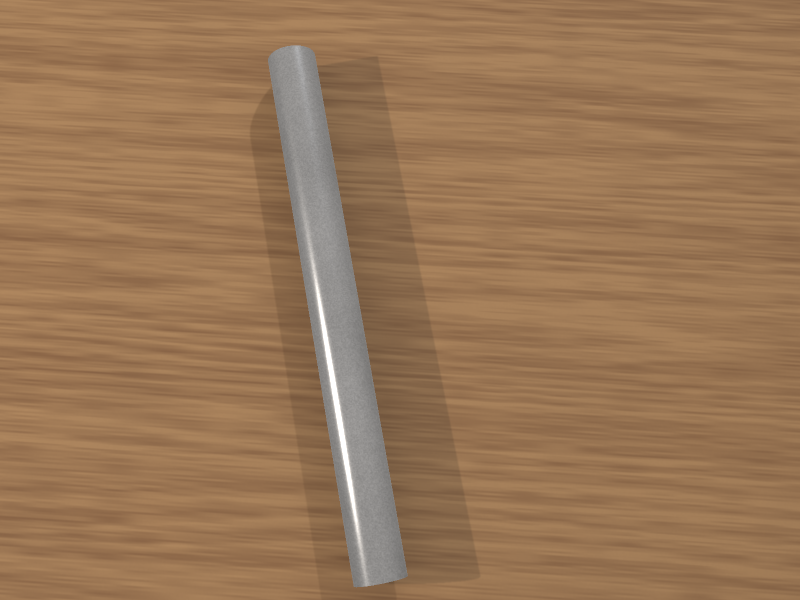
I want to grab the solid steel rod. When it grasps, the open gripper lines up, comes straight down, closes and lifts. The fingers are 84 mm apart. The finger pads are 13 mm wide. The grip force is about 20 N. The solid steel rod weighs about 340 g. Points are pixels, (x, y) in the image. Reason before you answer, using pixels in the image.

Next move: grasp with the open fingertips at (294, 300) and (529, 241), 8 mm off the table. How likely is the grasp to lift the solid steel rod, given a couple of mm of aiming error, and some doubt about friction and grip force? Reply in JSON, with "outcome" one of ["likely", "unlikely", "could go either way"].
Way in: clear.
The fingers overlap it by 10 mm from their tips.
Width at the pads: 16 mm
Once gripped, the pads press on it head-on.
Weight: about 340 g
Center of mass: (332, 300), 4 mm horizontally from the middle of where it's gripped
The pads can hold that.
Answer: {"outcome": "likely"}
